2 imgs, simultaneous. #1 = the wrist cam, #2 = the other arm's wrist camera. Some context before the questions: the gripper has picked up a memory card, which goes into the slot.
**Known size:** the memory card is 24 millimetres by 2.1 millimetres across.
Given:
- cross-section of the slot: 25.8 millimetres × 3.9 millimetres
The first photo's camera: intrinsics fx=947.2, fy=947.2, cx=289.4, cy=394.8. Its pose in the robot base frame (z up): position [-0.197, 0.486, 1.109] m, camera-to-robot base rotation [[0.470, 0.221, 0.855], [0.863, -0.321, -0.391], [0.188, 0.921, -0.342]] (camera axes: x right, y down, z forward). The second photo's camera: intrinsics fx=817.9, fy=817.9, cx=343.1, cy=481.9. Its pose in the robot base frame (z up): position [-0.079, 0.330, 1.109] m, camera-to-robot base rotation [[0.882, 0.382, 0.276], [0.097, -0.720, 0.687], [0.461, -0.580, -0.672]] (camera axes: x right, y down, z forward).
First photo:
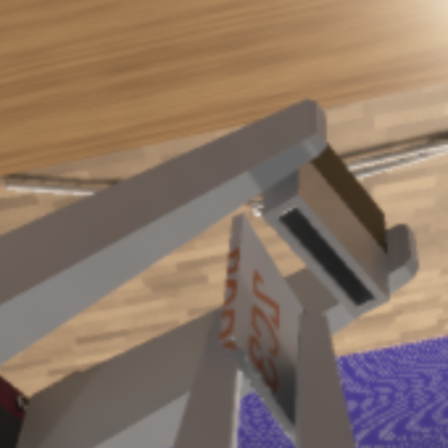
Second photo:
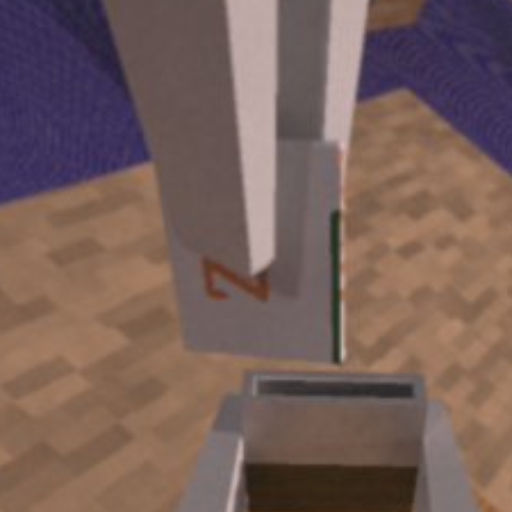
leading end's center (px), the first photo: (271, 267)
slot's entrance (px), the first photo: (328, 260)
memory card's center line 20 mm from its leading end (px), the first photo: (267, 343)
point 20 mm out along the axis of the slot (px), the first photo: (327, 335)
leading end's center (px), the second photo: (263, 354)
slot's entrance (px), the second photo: (334, 387)
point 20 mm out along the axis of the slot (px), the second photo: (338, 280)
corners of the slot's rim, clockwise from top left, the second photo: (255, 377), (412, 381), (414, 396), (254, 393)
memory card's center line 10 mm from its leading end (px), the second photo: (259, 295)
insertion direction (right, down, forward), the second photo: [-0.04, 0.69, 0.73]
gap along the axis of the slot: 9.7 mm
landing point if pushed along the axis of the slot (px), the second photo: (265, 403)
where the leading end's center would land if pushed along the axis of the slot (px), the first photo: (273, 232)
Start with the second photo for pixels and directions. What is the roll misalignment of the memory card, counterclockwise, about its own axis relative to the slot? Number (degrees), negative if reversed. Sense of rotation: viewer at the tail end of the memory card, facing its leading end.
-10
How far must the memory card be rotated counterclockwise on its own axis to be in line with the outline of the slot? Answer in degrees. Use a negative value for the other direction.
10
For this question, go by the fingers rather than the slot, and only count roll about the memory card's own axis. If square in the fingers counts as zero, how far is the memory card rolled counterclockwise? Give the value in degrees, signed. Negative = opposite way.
29
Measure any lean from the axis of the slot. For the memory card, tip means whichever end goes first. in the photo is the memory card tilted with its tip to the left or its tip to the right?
right
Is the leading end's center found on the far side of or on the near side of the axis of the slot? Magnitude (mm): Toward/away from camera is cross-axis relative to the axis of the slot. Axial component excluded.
4.1 mm to the near side
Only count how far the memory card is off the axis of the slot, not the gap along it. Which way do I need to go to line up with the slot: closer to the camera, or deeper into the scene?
Deeper into the scene.
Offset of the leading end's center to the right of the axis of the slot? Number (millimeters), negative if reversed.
-11.0
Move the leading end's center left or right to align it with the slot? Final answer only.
right
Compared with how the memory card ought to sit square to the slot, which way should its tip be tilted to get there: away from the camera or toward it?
Away from the camera
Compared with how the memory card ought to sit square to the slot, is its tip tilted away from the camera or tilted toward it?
Toward it
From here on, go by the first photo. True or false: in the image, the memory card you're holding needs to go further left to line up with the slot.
False
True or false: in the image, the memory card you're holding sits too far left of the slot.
True
